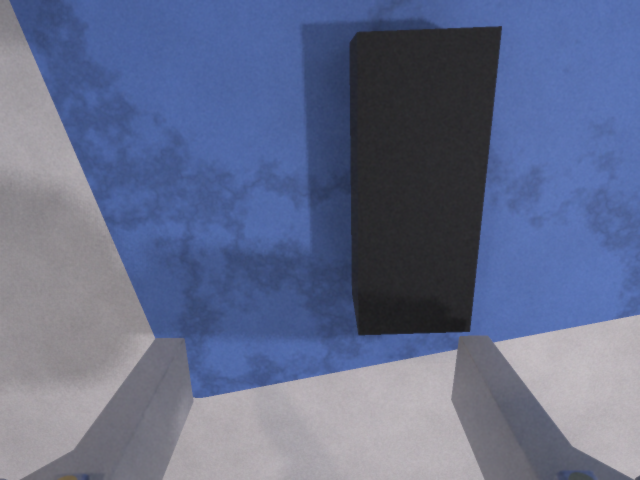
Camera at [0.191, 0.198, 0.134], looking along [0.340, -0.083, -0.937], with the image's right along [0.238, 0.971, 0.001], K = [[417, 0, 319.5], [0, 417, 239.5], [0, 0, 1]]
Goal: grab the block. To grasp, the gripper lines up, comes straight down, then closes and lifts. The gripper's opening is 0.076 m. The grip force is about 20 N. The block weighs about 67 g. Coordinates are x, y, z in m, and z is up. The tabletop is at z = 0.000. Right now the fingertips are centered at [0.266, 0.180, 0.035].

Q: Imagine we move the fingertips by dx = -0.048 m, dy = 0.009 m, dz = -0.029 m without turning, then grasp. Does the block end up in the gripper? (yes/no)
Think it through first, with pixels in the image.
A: Open fingertips: [189, 180] and [434, 178]
Their height above the table: 0.006 m
Way in: a finger hits the block at [452, 235].
Answer: no

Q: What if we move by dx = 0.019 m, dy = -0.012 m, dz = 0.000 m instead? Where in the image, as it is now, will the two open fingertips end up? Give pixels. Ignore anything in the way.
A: [173, 428] and [423, 426]

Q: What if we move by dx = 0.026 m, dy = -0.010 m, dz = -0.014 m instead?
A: [199, 411] and [421, 410]

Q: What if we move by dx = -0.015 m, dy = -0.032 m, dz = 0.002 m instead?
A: [60, 355] and [335, 353]
